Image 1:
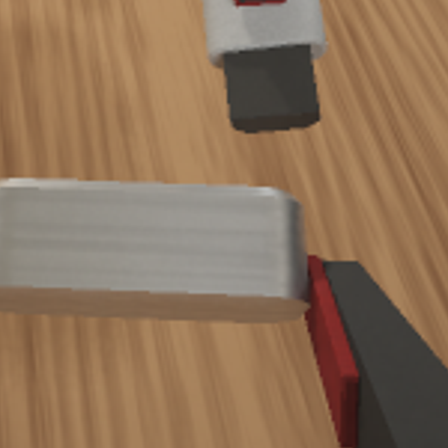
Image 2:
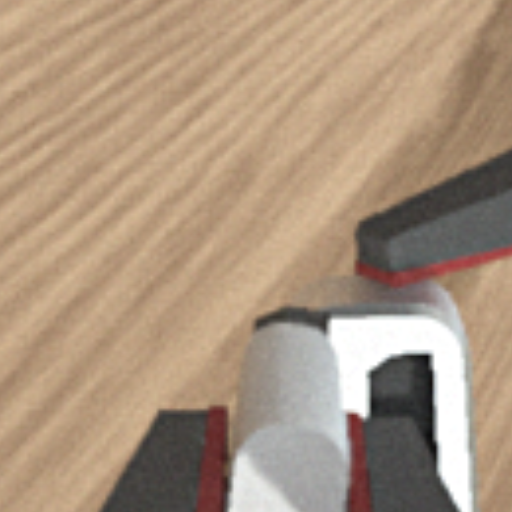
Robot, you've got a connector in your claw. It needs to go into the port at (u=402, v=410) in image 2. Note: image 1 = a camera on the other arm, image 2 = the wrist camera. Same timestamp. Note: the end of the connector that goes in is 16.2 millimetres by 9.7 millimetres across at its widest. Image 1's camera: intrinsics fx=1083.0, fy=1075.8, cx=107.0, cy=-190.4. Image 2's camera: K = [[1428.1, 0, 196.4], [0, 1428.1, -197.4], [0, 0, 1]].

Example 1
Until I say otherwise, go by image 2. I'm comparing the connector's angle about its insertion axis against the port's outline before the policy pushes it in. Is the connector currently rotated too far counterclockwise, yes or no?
No.

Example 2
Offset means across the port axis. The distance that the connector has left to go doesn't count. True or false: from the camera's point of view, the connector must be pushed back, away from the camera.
True

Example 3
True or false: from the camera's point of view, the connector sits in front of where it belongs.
True

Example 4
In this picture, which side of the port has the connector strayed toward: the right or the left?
It has strayed toward the left.

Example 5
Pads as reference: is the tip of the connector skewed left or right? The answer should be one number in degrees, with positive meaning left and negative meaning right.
0.0

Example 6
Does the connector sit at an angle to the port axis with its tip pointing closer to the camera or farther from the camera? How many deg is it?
Closer, 4.5 deg

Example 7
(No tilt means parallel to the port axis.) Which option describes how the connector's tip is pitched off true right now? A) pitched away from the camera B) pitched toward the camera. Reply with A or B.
B
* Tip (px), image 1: (276, 123)
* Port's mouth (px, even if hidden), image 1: (209, 198)
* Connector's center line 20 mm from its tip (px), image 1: (263, 21)
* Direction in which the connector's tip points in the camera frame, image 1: [0.04, 0.83, -0.55]
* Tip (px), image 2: (285, 364)
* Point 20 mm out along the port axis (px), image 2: (415, 470)
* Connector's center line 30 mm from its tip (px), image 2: (284, 482)
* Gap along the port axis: 17.6 mm
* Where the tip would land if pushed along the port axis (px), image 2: (285, 320)
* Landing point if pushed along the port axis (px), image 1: (280, 223)
